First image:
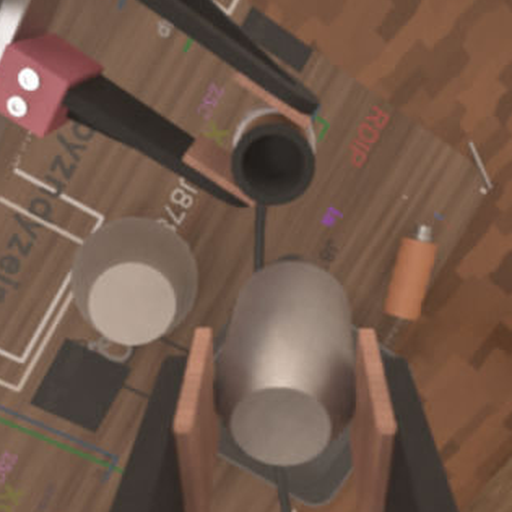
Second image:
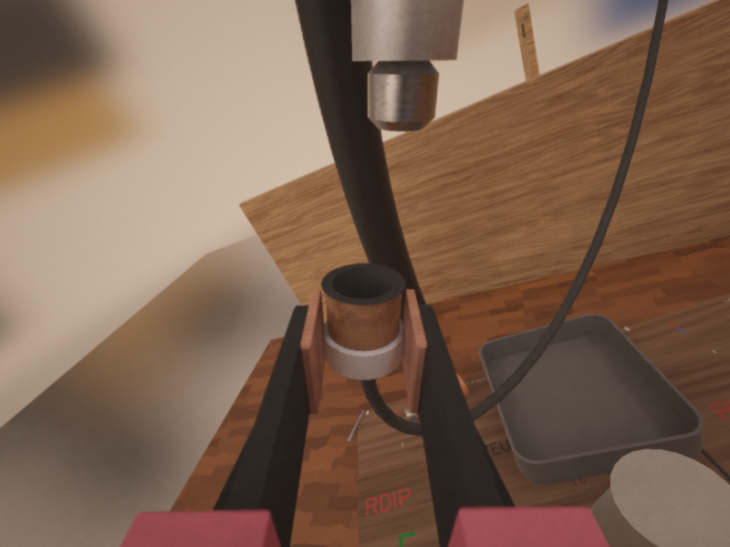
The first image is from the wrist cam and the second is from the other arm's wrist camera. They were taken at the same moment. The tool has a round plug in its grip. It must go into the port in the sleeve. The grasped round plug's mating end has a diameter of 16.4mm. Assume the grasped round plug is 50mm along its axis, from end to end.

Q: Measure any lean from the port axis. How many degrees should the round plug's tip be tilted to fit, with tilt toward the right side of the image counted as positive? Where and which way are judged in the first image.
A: -3°

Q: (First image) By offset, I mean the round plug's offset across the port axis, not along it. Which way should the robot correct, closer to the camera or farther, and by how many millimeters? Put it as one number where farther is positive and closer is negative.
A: -15 mm

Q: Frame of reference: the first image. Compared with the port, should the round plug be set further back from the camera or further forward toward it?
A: Further forward

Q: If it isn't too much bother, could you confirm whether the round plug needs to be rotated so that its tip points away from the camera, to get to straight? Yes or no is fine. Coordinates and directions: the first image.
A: No

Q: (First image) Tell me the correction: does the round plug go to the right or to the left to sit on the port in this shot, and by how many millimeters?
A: To the left, 6 millimeters

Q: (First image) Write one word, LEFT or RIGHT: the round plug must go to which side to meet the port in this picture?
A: LEFT
